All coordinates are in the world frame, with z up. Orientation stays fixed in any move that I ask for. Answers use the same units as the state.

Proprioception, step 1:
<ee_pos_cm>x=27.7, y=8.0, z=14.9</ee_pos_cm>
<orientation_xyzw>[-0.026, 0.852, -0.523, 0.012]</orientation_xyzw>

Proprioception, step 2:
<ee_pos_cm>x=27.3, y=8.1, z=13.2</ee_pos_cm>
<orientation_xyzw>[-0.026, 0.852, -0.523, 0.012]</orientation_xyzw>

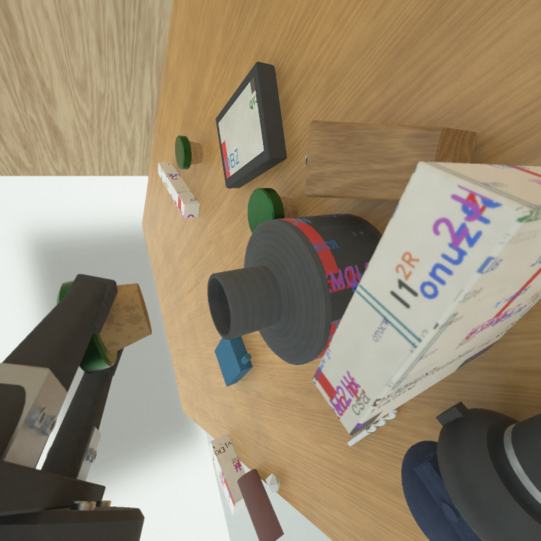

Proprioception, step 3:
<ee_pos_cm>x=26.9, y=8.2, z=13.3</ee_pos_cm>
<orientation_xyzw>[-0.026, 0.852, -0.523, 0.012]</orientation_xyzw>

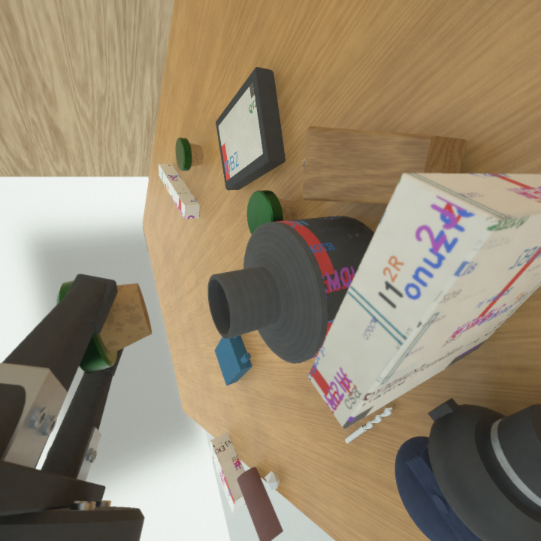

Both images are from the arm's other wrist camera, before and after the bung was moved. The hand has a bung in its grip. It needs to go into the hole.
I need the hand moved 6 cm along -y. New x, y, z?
x=26.9, y=2.2, z=13.3
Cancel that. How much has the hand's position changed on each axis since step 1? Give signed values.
x=-0.8, y=0.2, z=-1.6
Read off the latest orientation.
[-0.026, 0.852, -0.523, 0.012]
